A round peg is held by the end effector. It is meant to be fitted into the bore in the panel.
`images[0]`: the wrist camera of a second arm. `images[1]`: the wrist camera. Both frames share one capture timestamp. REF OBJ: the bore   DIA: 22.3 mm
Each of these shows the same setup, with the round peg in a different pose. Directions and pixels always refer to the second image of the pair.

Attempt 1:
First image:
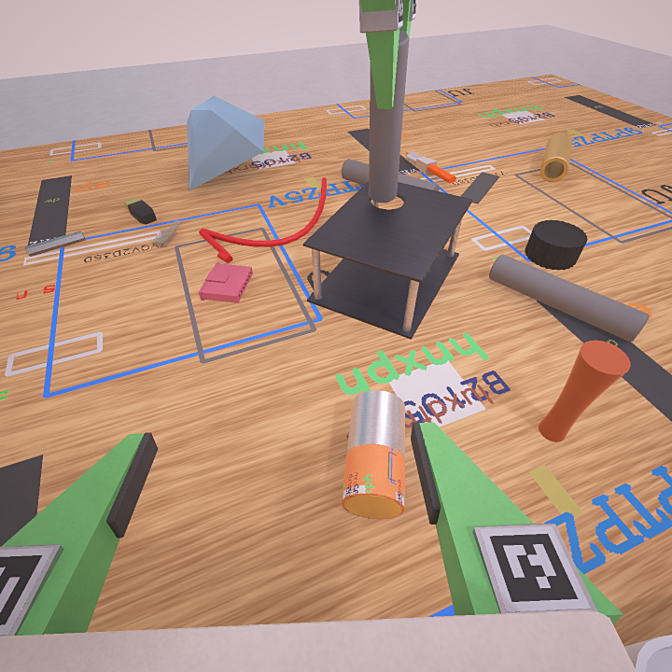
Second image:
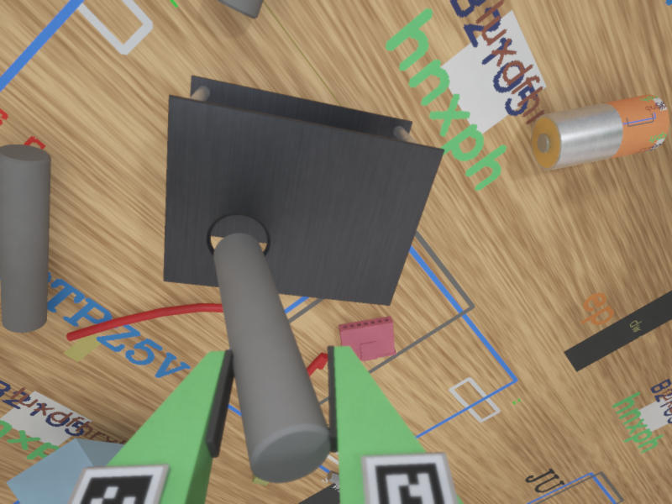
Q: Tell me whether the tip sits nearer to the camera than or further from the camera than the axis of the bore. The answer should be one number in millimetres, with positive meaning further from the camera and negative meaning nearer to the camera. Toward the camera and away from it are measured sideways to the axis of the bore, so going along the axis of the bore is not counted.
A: +4

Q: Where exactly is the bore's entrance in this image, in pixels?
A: [238, 241]

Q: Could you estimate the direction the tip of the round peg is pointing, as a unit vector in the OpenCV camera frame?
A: [-0.32, -0.48, 0.82]

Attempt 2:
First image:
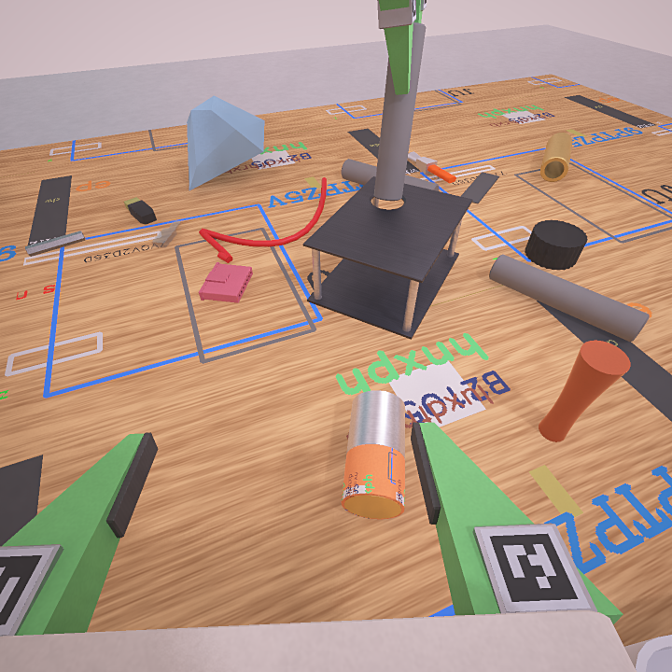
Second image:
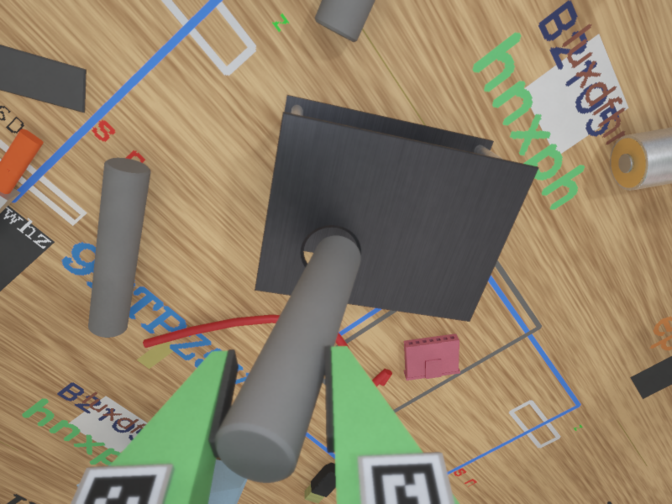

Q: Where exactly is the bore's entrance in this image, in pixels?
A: [330, 253]

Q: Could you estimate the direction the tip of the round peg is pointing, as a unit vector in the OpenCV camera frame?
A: [0.20, -0.46, 0.86]

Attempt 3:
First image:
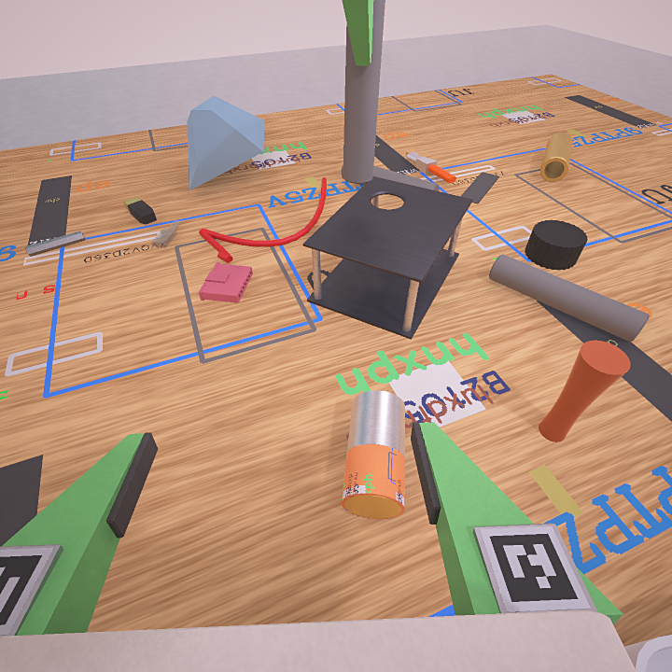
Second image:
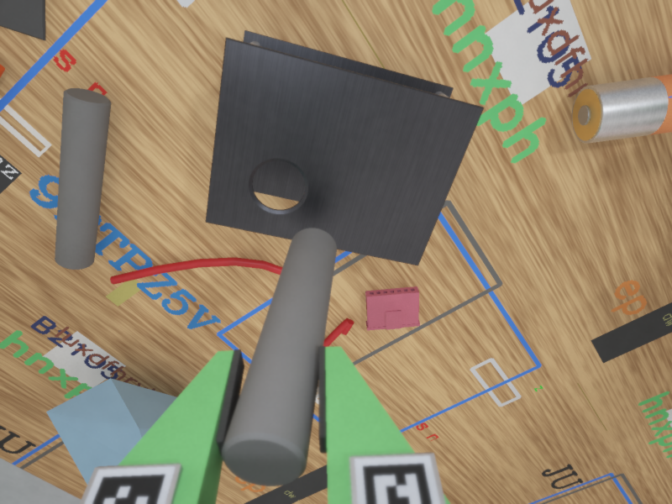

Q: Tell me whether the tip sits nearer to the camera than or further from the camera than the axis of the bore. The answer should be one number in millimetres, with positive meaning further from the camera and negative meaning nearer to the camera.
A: +16

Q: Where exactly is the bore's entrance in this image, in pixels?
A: [278, 187]

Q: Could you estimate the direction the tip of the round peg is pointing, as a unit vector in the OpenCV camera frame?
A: [0.08, -0.52, 0.85]

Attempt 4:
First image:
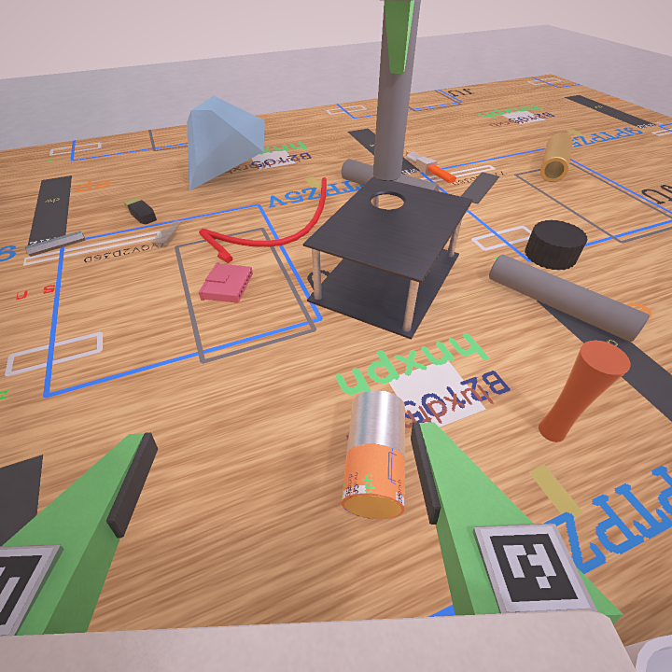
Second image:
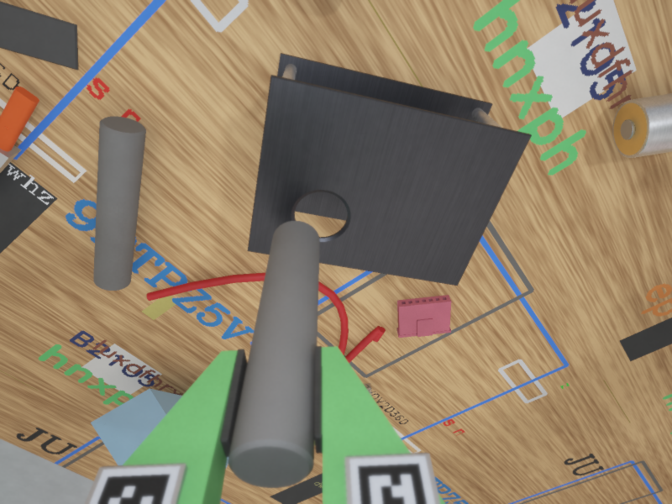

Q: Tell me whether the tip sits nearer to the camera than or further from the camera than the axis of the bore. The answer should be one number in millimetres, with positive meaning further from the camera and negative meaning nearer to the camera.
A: +4

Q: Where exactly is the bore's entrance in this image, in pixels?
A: [321, 216]

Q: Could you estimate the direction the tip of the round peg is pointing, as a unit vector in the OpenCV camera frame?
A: [-0.01, -0.56, 0.83]

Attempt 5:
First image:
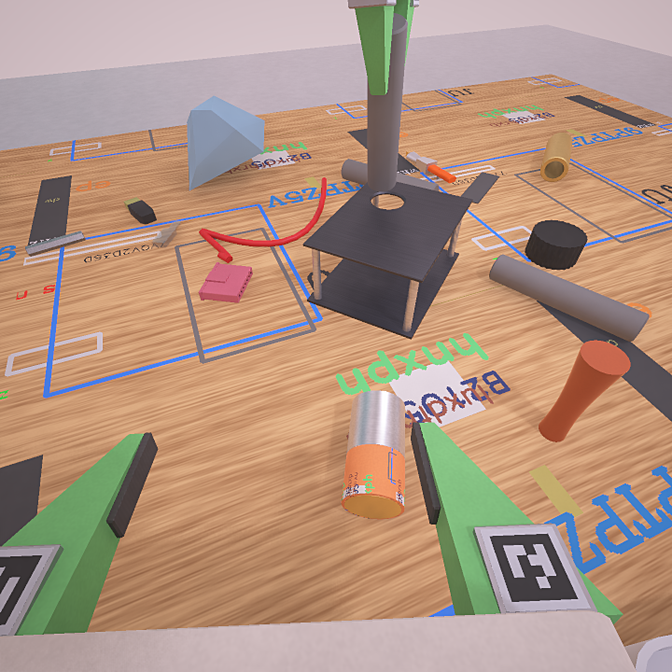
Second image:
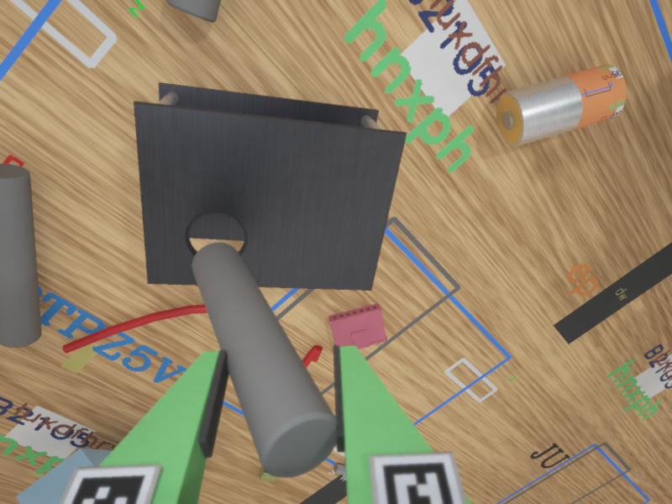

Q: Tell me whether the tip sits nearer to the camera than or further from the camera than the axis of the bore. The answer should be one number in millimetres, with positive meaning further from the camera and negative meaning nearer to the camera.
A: +5

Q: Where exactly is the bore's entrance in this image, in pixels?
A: [216, 238]

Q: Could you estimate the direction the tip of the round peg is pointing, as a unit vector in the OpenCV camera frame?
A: [-0.43, -0.42, 0.80]

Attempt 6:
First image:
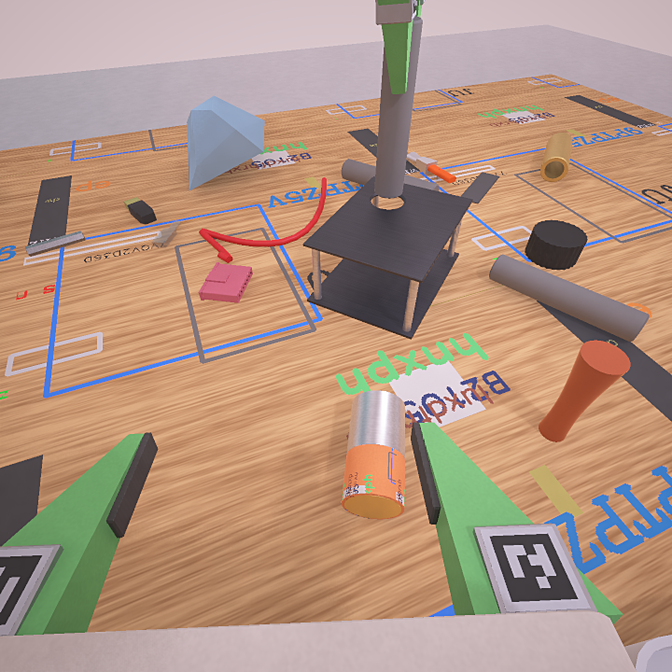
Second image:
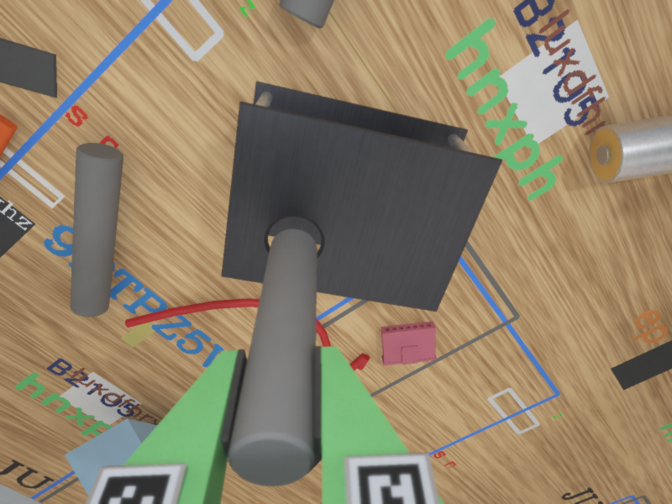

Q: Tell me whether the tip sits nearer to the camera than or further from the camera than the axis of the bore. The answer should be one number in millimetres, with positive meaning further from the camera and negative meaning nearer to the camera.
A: 0

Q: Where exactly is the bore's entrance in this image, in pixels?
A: [294, 241]

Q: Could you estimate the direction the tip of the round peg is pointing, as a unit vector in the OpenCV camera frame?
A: [-0.03, -0.51, 0.86]
